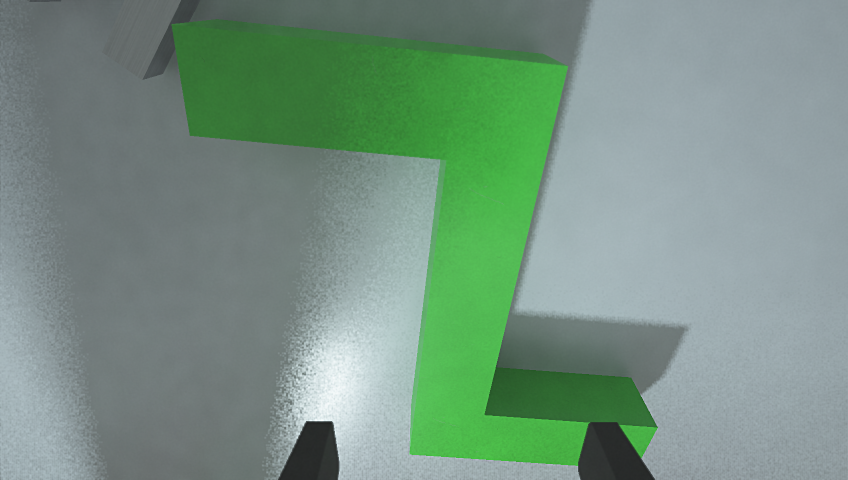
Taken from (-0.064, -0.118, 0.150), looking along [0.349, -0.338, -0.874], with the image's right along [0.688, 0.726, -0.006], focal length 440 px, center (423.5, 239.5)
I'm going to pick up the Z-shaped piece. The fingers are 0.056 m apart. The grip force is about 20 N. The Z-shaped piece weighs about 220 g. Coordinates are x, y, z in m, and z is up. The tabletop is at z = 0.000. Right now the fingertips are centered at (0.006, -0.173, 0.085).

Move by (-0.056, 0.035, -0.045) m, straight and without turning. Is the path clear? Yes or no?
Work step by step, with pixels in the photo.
Path of the gripper's tip: (459, 443) to (403, 109)
Height above the table: 0.085 m to 0.040 m
Nothing is in the way.
Answer: Yes
